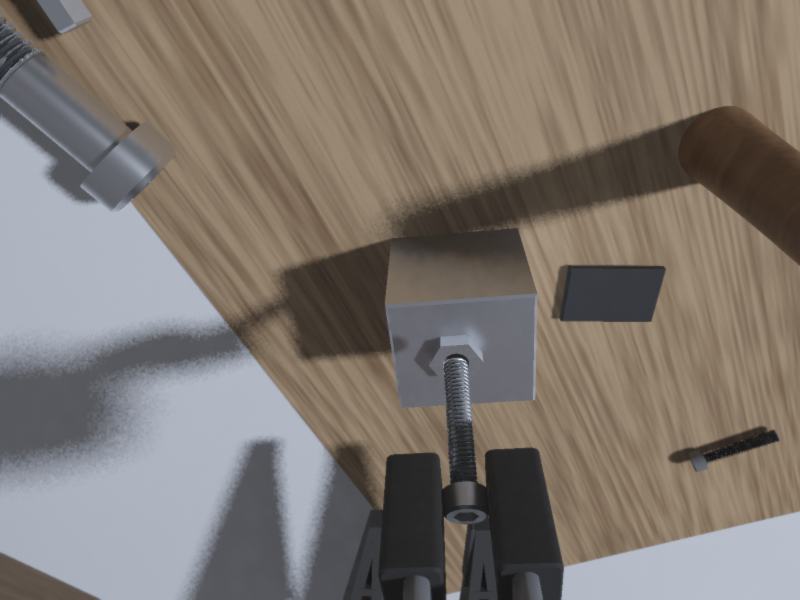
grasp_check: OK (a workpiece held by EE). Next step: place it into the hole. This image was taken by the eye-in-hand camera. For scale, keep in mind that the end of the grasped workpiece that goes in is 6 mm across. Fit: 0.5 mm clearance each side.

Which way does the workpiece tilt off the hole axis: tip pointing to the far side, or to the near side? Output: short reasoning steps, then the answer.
Tip at (455, 364)
30 mm back along its center line: (463, 482)
If it were straight, that would be at (462, 460)
The difference has a component of 25.5 px to the far side
At about 3.26 px/mm, that's 25.5 / 3.26 = 7.8 mm
Its tail end leans asin(7.8 / 30) = 15° that way, so its tip points to the near side
Answer: near side
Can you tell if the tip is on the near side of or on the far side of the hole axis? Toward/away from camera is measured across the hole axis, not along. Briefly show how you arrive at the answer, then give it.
Tip at (455, 364), hole at (456, 363)
Gap along the axis ≈ 10.5 mm
Pushed straight in, it lands at (453, 337)
Its miss has a component of 26.1 px to the near side
Scale that way ≈ 2.98 px/mm
Offset = 26.1 / 2.98 = 8.8 mm
Answer: near side
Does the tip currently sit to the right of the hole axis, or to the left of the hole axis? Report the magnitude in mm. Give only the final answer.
left, 0.2 mm
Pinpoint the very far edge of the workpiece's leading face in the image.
(455, 370)
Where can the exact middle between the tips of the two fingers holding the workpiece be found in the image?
(463, 473)
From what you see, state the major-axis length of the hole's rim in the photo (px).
26 px
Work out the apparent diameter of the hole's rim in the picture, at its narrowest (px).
20 px
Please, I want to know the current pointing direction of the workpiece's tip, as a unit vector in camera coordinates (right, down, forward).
[-0.01, -0.75, 0.66]
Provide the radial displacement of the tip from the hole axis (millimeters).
8.8 mm
